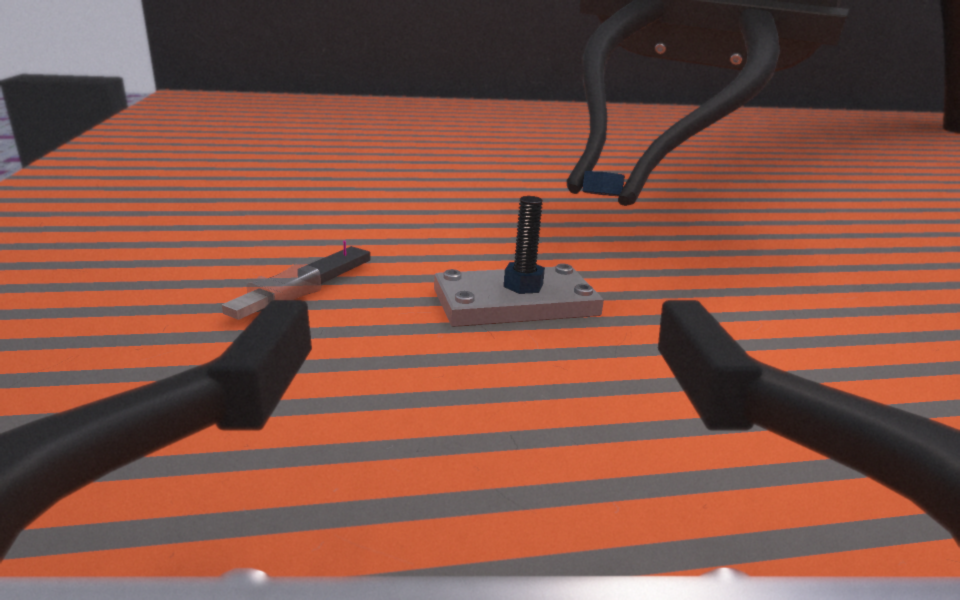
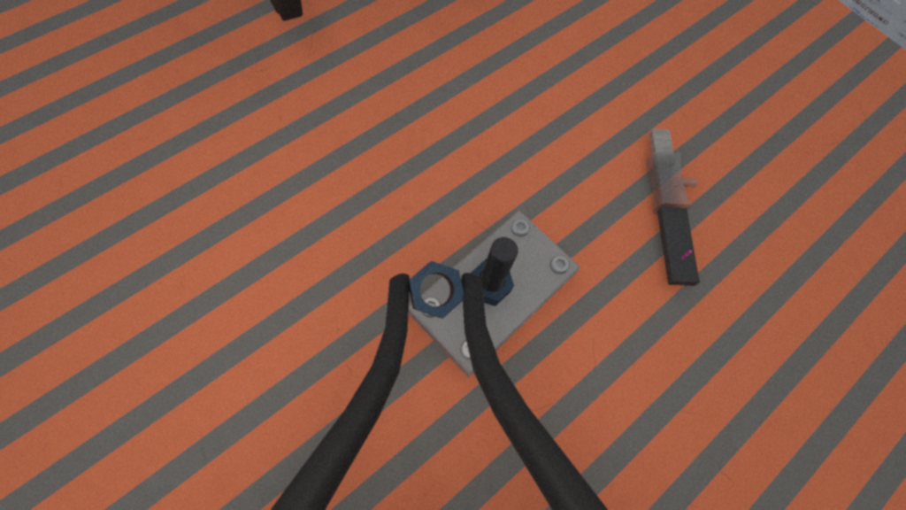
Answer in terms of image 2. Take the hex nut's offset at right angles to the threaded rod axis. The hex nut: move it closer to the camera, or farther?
Farther
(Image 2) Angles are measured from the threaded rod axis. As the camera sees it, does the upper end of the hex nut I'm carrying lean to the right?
Yes
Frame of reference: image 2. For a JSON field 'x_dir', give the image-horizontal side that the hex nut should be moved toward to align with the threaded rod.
right
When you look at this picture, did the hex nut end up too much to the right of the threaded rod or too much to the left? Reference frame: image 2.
left
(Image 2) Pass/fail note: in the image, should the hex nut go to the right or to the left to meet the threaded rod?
To the right
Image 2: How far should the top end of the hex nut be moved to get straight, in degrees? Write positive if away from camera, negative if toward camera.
+15°
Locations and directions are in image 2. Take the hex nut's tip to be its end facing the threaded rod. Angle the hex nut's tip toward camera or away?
toward
